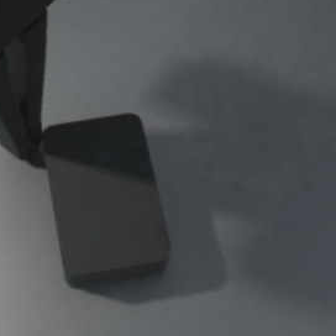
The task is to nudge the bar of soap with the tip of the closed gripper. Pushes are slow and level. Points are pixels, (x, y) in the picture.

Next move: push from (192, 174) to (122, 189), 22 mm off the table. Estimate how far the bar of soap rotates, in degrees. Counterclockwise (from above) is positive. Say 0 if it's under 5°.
0
